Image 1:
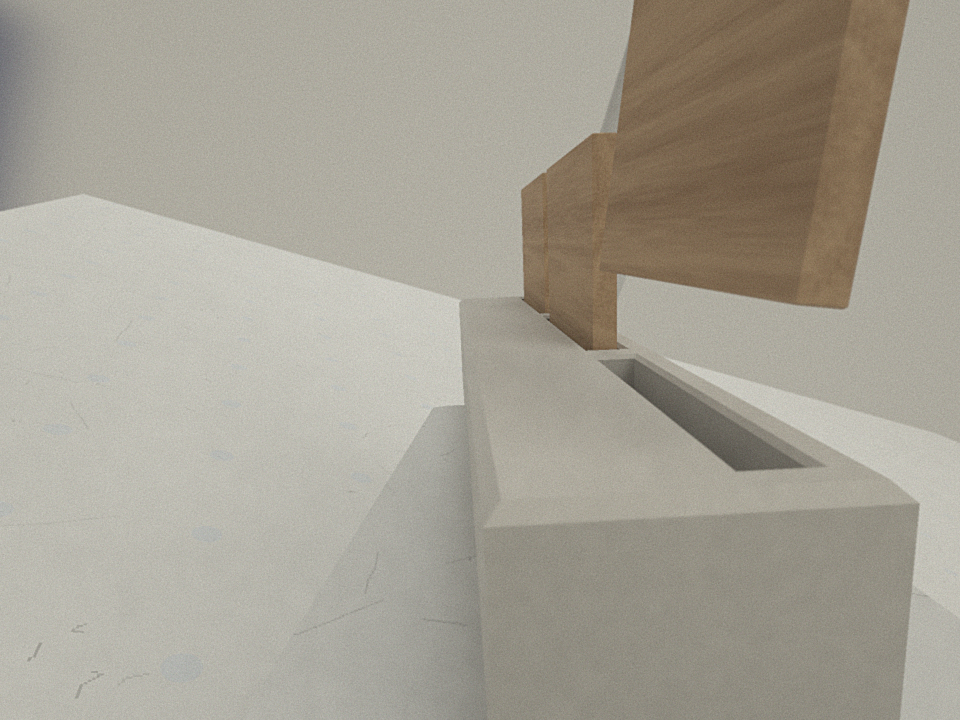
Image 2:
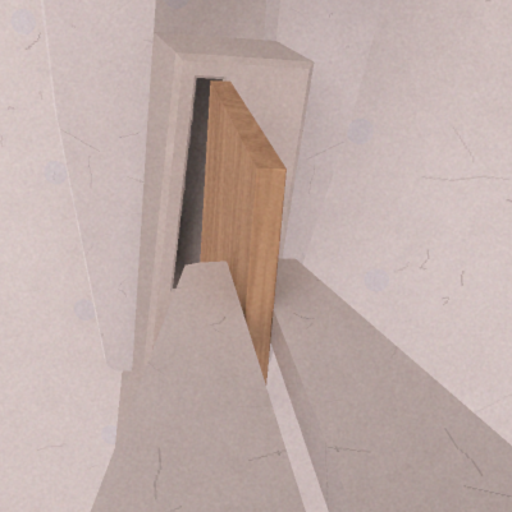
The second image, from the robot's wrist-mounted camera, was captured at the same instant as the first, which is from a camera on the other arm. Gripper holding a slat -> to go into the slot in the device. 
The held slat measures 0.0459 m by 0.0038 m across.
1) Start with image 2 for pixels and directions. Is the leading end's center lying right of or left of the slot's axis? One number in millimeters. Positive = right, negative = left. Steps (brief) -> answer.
Leading end at [213, 195], slot at [197, 189]
Gap along the axis ≈ 12.2 mm
Pushed straight in, it lands at [199, 175]
Its miss has a component of 1.9 px right
Scale that way ≈ 4.6 px/mm
Offset = 1.9 / 4.6 = 0.4 mm
Answer: +0.4
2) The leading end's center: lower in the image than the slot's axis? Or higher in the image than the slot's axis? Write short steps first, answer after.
Leading end at [213, 195], slot at [197, 189]
Gap along the axis ≈ 12.2 mm
Pushed straight in, it lands at [199, 175]
Its miss has a component of 13.9 px up in the image
Scale that way ≈ 4.42 px/mm
Offset = 13.9 / 4.42 = 3.1 mm
Answer: higher
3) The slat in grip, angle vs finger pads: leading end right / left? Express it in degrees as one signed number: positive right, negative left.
0
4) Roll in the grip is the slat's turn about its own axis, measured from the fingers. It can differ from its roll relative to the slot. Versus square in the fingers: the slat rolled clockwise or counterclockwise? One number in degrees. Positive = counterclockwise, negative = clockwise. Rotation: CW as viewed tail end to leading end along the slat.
-4
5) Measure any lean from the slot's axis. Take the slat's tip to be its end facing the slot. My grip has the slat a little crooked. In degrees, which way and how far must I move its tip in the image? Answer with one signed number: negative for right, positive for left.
8°
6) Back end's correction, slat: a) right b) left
a
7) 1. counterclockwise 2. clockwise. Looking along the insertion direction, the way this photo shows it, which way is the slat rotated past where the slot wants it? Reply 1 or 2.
1
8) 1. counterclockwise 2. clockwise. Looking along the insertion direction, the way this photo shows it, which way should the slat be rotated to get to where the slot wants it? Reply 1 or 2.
2
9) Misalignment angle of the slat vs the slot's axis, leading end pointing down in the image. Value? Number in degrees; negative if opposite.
+1
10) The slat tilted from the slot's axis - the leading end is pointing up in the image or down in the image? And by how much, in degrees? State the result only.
down, 1 deg
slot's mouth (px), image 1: [669, 392]
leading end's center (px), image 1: [680, 283]
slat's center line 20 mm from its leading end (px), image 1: [712, 77]
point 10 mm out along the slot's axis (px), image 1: [670, 302]
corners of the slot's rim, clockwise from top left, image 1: [596, 356], [634, 354], [814, 464], [740, 468]
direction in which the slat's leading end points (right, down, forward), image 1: [-0.10, 0.98, 0.18]
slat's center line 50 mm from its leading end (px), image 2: [253, 315]
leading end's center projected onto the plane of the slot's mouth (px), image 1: [678, 399]
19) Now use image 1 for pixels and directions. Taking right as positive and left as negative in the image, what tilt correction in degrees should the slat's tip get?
7°
